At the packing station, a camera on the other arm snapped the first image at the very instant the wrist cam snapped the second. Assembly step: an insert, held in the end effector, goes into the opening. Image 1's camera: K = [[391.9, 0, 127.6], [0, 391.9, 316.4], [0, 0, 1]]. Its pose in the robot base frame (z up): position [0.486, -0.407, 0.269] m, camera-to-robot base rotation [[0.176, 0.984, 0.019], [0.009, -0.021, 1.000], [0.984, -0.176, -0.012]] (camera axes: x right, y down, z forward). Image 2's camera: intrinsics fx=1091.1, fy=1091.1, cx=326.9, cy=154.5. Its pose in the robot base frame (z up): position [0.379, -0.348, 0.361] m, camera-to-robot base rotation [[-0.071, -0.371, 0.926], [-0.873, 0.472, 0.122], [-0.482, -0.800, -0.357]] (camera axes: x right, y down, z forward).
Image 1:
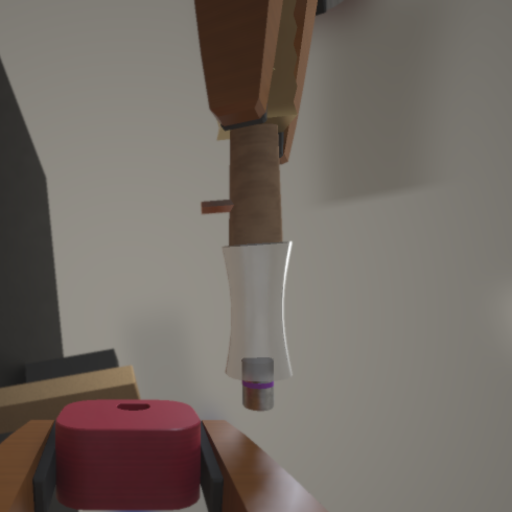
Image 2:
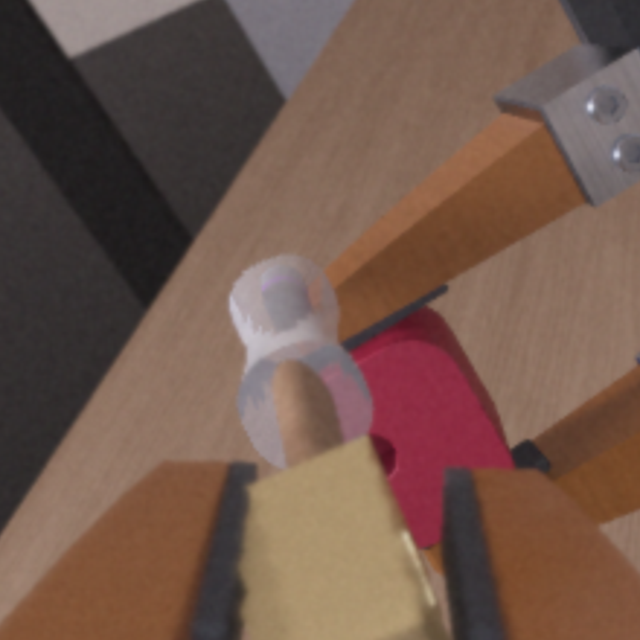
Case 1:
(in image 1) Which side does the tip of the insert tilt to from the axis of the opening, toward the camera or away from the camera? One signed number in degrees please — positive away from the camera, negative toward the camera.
7
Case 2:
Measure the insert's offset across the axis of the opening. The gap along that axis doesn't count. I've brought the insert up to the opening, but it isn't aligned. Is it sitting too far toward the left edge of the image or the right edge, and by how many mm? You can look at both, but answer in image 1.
The right edge, 29.3 mm
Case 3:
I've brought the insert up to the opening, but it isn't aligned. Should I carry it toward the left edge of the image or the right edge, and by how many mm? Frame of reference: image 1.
The left edge, 29.3 mm
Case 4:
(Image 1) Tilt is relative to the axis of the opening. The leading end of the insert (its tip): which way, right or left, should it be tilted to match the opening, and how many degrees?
Left, 2°
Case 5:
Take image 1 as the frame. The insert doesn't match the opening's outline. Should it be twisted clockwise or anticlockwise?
anticlockwise
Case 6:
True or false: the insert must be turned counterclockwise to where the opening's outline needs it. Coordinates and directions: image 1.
True
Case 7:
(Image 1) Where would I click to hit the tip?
(258, 405)
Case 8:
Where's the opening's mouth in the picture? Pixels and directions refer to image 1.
(133, 406)
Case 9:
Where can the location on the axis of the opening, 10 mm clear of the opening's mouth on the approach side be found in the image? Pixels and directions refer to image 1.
(133, 364)
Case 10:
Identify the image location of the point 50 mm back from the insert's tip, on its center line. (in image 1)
(254, 186)
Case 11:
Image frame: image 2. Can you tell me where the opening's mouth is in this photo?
(370, 460)
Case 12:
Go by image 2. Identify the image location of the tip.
(280, 288)
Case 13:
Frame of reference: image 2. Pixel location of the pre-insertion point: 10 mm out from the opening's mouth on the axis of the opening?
(371, 496)
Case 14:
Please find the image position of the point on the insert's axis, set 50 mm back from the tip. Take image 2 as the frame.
(318, 464)
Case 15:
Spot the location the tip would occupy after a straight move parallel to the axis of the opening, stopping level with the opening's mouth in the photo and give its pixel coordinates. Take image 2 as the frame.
(280, 286)
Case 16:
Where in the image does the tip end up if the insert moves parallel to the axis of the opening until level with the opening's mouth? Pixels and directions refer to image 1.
(258, 408)
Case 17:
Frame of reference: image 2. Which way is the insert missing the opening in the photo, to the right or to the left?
It's missing it to the left.
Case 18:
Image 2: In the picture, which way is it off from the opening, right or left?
left
